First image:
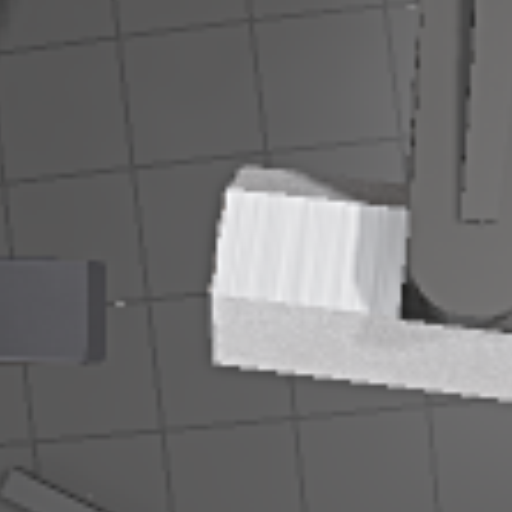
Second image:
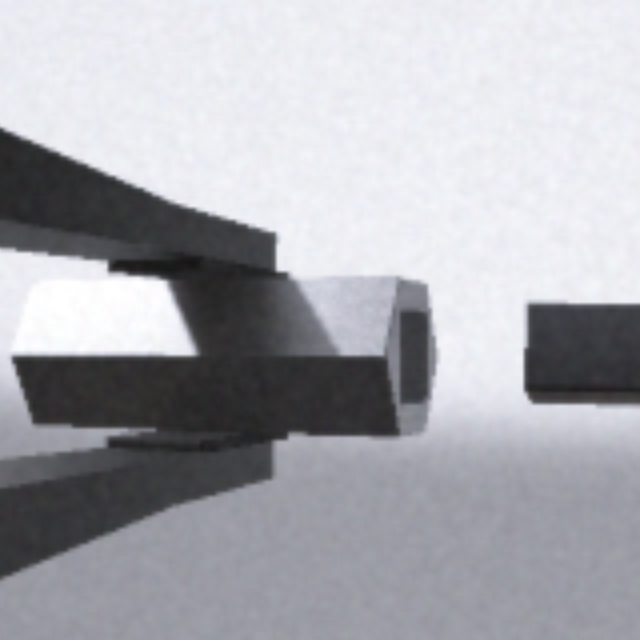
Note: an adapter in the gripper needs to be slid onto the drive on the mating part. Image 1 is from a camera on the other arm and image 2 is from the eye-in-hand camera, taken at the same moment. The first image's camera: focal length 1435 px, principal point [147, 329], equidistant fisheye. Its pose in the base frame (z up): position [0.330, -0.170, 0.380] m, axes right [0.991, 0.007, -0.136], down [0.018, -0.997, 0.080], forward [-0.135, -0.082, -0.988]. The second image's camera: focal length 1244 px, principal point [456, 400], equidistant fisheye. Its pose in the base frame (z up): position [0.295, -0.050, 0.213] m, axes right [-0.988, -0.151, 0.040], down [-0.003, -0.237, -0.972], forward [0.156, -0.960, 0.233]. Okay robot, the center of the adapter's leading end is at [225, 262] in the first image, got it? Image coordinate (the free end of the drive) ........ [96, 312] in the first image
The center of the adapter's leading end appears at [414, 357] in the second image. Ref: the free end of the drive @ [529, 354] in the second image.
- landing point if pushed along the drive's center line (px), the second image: [524, 358]
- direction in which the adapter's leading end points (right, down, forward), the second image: [0.97, 0.02, -0.26]
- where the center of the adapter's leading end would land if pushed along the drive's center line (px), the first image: [100, 261]
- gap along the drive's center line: 12 mm
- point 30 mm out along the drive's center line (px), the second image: [264, 351]

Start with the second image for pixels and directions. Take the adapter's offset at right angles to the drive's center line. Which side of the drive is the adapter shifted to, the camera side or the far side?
The camera side, 5 mm.

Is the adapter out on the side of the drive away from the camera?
No
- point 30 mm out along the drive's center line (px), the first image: [424, 318]
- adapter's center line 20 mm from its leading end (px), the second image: [242, 355]

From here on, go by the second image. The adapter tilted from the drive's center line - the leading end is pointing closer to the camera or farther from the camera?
closer

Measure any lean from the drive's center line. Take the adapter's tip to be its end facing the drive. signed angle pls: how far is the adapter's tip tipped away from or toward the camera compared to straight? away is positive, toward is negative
-6°
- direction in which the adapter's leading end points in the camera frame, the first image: [-0.98, -0.12, 0.17]

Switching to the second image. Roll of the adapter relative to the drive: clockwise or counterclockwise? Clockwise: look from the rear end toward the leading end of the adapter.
clockwise
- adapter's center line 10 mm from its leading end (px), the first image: [333, 275]

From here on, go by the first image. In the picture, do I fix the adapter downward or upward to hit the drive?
Fix it downward in the picture.
